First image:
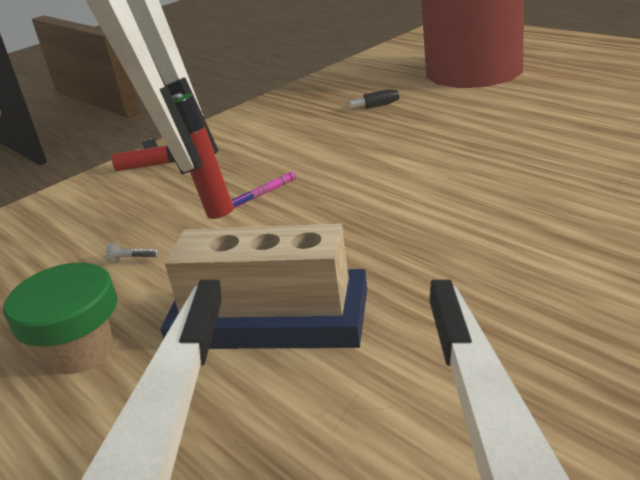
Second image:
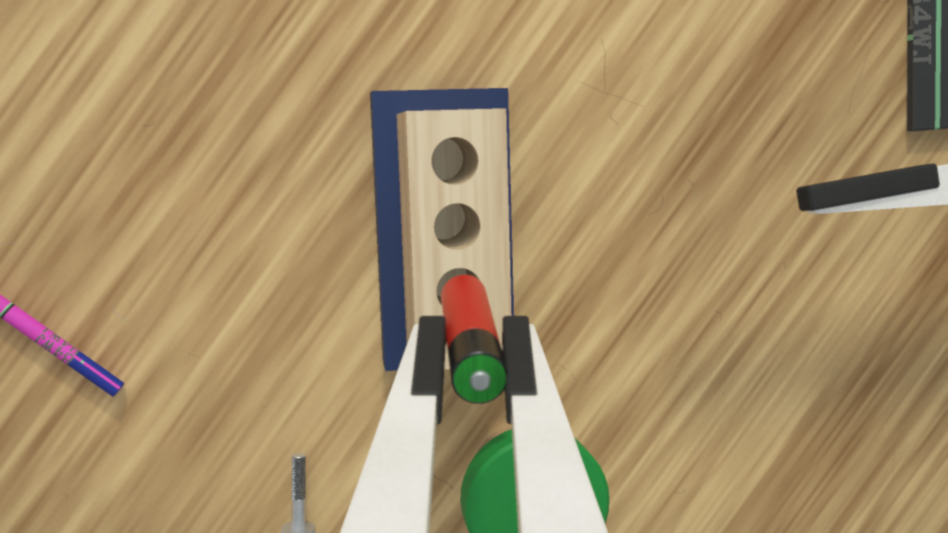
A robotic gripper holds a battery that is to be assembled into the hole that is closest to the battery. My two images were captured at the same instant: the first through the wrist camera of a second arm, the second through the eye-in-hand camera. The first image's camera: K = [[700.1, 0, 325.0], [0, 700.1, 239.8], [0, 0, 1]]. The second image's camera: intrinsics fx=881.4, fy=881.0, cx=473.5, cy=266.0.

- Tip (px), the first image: (220, 213)
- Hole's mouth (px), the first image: (224, 243)
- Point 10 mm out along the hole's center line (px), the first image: (218, 220)
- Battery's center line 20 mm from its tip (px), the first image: (202, 163)
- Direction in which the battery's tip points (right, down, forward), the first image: [0.27, 0.87, 0.40]
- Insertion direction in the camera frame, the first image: [0.12, 0.84, 0.52]
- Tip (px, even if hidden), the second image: (463, 295)
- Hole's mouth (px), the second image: (459, 290)
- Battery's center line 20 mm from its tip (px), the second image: (470, 329)
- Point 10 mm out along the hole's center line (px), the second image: (466, 298)
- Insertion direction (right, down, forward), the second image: [-0.17, -0.14, 0.97]
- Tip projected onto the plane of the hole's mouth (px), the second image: (455, 287)
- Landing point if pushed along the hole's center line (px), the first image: (227, 241)
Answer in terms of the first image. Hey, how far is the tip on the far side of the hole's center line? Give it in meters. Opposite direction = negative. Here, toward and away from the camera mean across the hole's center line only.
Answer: 0.0005
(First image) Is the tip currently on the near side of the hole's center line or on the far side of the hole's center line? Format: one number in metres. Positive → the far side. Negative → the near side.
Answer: 0.0005
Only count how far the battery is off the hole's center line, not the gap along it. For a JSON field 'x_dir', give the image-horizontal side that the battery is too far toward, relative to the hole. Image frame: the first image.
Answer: right
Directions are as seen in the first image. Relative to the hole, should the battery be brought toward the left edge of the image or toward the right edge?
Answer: It should be brought toward the left edge.
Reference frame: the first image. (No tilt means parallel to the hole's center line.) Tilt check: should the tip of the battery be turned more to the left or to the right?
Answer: left
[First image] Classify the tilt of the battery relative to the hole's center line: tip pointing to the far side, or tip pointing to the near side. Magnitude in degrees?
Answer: 8.8 degrees to the near side
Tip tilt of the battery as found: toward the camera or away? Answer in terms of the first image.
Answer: As found, the tip is tilted 8.8° toward the camera.
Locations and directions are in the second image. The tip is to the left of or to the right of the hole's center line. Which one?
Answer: Left
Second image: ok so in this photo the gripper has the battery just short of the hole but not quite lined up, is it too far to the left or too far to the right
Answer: too far to the left
